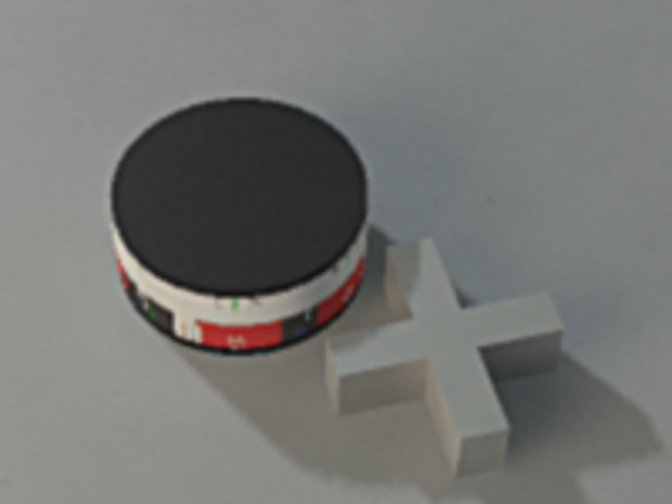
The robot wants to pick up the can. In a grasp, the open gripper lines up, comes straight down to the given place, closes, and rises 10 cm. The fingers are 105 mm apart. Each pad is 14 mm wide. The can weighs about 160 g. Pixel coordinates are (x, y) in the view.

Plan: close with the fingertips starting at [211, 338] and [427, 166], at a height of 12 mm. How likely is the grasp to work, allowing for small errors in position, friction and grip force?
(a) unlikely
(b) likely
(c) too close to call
c
